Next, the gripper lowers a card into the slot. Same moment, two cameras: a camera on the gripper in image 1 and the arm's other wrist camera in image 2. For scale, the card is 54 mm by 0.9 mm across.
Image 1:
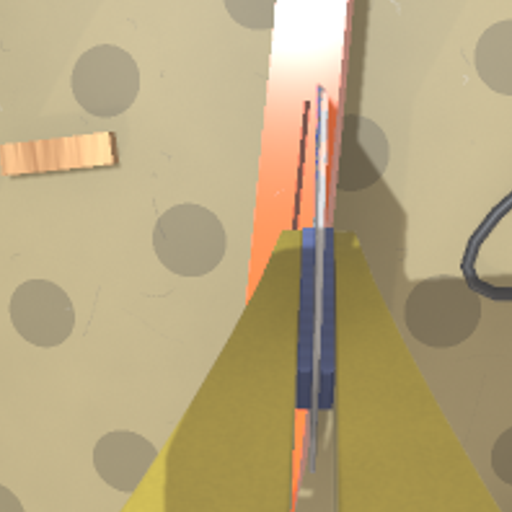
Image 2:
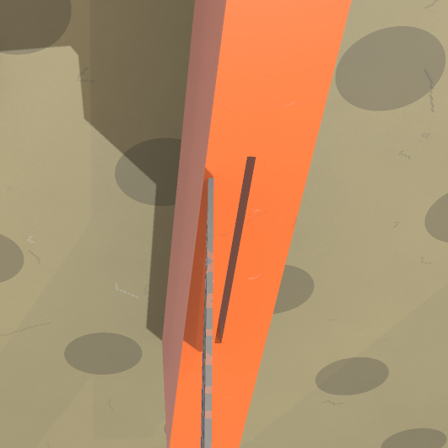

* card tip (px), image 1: (315, 198)
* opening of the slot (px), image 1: (296, 214)
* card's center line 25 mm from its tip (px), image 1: (316, 216)
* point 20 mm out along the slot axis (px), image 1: (286, 223)
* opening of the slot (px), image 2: (232, 261)
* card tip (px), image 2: (207, 283)
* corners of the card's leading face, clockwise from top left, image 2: (208, 183), (213, 183), (206, 364), (202, 364)
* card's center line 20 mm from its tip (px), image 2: (206, 374)
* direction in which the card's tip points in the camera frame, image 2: [0.04, -0.72, 0.70]
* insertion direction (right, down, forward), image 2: [-0.04, -0.76, 0.65]
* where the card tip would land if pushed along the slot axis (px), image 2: (206, 275)
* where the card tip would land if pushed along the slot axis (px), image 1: (316, 198)
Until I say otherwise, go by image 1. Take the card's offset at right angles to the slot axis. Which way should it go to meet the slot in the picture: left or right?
Left
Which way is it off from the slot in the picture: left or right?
Right
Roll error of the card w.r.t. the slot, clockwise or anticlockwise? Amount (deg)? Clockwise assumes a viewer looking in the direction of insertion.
anticlockwise, 4°
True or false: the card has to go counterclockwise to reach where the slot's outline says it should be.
False.
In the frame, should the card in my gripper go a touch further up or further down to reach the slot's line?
down
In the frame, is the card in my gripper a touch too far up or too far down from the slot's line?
up
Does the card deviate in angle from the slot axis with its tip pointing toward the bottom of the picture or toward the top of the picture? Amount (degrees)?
up, 4°
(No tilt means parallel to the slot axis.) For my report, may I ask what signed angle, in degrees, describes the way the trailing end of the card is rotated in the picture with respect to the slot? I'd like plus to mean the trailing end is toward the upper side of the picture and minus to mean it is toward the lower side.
-4°
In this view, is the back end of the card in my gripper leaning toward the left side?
No
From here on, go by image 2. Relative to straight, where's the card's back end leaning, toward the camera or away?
It's leaning toward the camera.
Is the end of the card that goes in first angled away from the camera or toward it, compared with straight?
away
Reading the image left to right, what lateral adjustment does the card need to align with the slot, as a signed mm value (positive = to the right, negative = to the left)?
+5.0 mm
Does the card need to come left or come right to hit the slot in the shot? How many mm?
Right, 5.0 mm
